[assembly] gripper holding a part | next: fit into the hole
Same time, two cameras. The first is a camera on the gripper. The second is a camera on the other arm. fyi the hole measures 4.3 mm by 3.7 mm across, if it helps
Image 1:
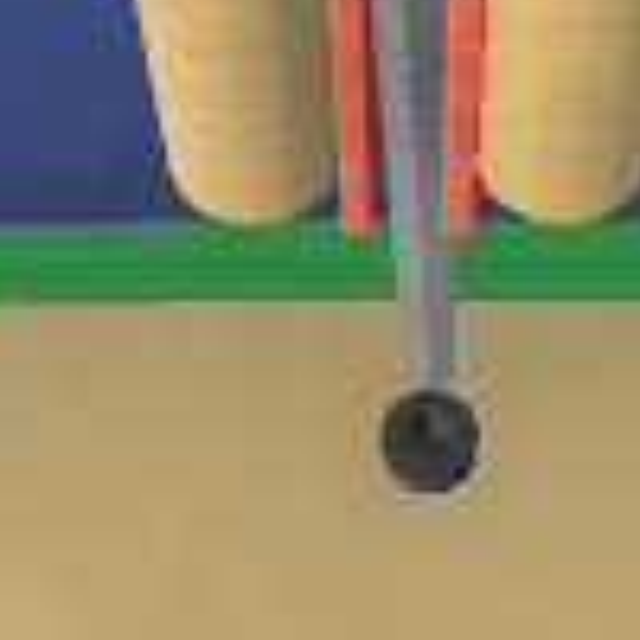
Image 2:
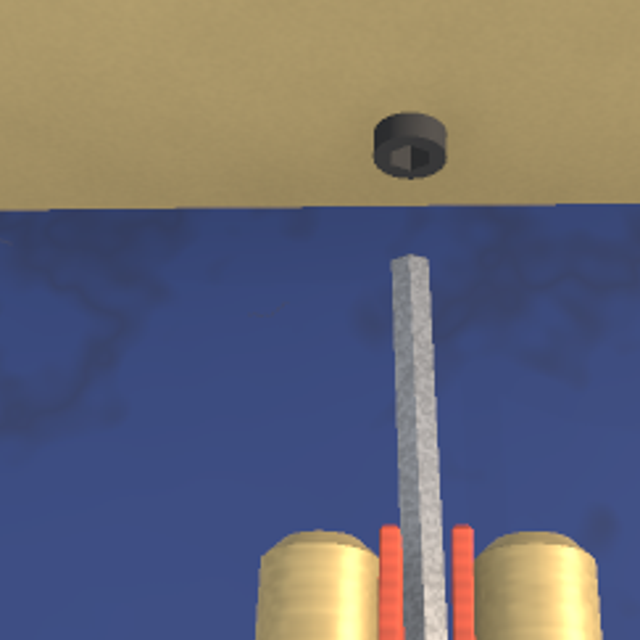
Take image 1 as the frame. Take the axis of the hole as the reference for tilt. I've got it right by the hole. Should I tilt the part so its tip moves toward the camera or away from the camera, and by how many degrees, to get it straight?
Tip away from the camera, 3°
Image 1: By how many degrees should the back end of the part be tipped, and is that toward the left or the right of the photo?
2°, toward the right.
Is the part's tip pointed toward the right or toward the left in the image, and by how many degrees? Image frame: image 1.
Toward the right, 2°
